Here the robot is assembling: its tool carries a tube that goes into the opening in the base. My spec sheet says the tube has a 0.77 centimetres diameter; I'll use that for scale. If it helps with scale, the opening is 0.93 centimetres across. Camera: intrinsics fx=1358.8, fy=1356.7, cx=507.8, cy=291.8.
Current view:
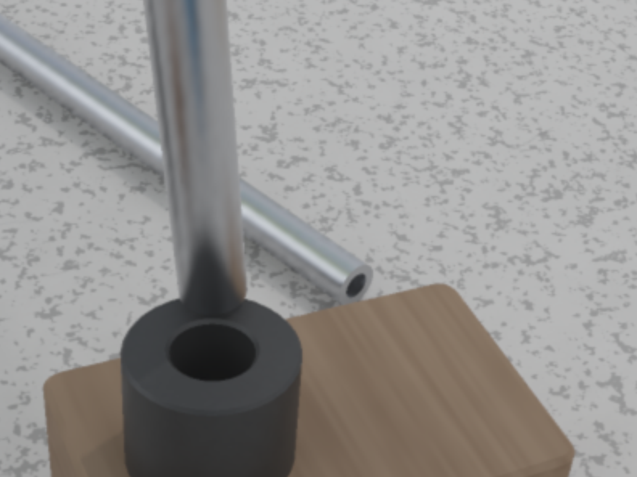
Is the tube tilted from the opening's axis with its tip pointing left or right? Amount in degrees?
Right, 5°
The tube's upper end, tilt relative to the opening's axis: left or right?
Left
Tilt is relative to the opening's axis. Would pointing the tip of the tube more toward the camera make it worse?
No
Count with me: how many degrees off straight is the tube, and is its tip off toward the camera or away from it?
4 degrees, away from the camera.
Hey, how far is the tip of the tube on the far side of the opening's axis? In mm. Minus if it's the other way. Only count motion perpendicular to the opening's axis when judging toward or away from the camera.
8.9
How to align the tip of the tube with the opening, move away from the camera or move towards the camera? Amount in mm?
Towards, 8.9 mm
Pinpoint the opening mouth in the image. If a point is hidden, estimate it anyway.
[212, 349]
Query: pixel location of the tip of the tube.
[213, 290]
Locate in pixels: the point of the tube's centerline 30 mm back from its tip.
[192, 72]
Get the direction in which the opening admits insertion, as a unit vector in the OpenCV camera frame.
[-0.15, 0.76, 0.63]
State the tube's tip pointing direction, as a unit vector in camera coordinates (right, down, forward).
[-0.08, 0.72, 0.69]
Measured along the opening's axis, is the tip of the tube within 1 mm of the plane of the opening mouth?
Yes
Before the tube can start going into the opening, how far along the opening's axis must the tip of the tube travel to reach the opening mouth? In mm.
0.8 mm
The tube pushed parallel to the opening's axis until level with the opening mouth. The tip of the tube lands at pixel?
[213, 295]
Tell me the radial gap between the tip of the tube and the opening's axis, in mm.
8.9 mm
